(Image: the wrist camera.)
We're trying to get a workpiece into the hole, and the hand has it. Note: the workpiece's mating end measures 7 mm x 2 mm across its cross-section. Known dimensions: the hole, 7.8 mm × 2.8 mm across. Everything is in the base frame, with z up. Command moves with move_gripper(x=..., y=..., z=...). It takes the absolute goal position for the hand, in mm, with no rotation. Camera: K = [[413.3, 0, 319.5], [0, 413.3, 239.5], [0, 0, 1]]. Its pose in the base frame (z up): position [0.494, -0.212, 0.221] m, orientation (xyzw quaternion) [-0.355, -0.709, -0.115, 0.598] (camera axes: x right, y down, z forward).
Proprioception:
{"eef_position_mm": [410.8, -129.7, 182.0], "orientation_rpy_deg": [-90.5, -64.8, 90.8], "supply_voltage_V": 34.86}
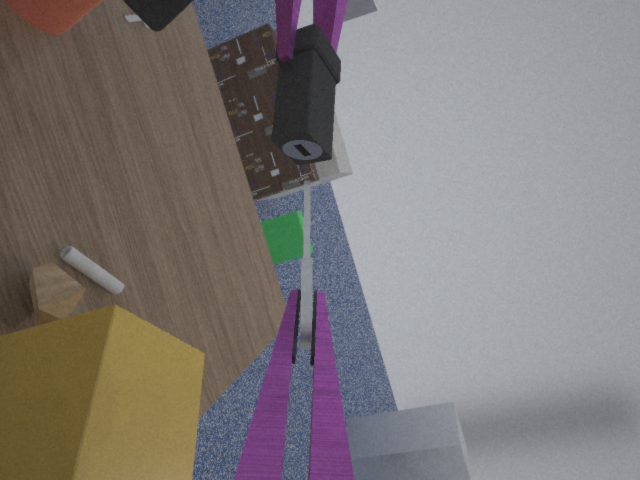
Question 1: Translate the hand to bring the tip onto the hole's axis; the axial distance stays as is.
move_gripper(x=413.1, y=-133.8, z=181.5)
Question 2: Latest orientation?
[-90.5, -64.8, 90.8]
